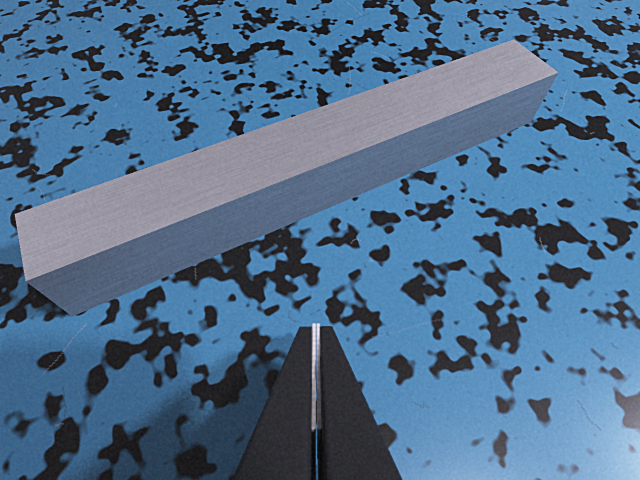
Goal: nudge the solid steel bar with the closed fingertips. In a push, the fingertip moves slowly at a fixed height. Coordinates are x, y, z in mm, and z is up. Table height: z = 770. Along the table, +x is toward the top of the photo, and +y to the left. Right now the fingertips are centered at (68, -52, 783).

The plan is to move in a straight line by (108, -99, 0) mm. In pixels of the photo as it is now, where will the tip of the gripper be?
(570, 75)

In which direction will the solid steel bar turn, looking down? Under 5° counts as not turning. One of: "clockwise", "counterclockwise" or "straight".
straight

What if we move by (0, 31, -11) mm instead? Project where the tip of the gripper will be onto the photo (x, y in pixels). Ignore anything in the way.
(202, 360)

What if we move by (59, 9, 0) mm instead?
(288, 169)

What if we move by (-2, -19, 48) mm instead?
(443, 258)

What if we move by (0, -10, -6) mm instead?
(356, 354)
